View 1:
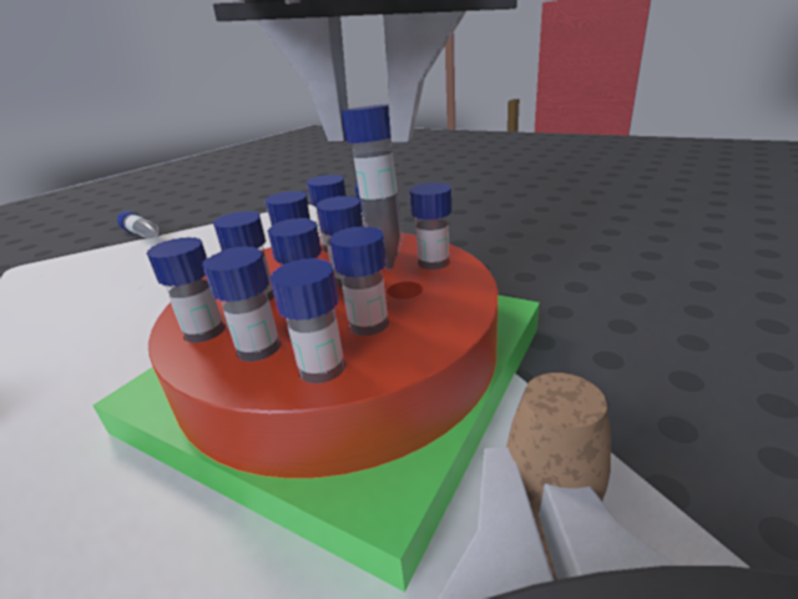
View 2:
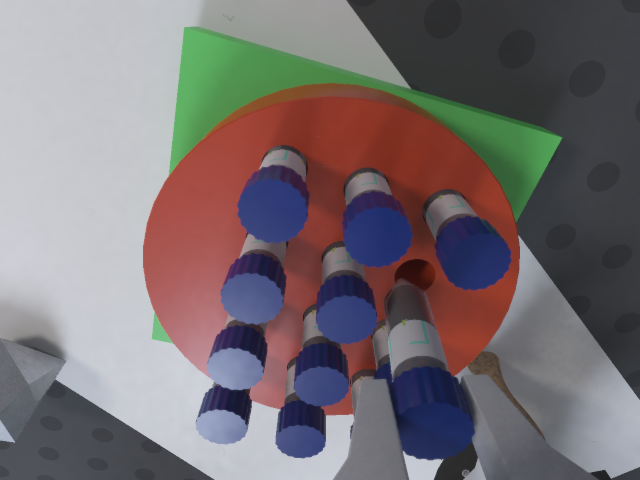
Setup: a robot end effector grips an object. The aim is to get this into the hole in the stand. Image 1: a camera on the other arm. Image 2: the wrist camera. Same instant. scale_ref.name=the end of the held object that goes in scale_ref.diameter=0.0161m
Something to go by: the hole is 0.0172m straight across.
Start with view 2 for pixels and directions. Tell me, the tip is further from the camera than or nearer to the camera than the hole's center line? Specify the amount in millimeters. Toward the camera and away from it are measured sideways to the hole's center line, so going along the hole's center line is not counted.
nearer, 5.2 mm

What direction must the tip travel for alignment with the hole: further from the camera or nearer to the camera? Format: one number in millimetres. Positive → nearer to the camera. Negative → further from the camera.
-5.2
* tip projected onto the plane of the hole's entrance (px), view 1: (391, 286)
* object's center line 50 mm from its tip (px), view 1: (373, 159)

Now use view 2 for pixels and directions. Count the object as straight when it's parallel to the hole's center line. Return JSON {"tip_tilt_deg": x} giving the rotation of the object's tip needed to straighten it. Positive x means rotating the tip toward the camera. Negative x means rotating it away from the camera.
{"tip_tilt_deg": 4}
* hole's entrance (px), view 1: (404, 289)

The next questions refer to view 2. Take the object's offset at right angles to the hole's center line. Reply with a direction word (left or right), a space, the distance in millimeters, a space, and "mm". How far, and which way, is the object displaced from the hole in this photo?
left 5.8 mm

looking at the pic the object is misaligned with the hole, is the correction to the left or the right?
to the right
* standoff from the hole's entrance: 9.1 mm
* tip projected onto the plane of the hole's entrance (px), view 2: (398, 270)
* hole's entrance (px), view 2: (414, 276)
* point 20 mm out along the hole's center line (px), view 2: (424, 305)
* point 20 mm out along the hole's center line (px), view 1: (401, 250)
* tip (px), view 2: (401, 282)
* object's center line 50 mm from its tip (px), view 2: (420, 373)
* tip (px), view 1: (389, 269)
